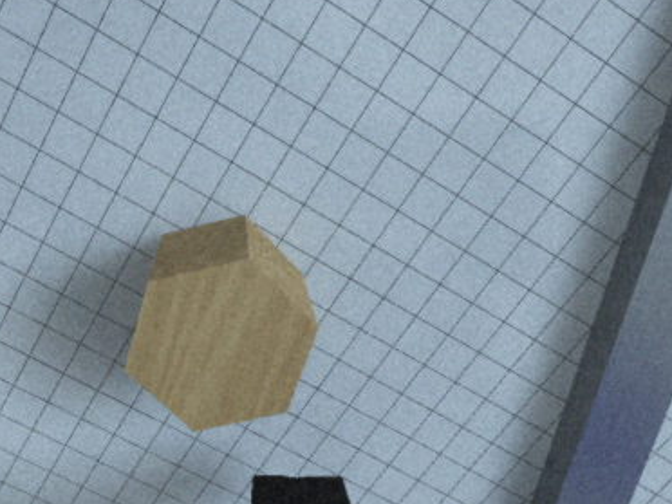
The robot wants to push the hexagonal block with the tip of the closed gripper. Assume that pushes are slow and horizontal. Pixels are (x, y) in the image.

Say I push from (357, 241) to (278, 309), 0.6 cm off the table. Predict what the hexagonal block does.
It slides, and turns clockwise by about 35° (seen from above).
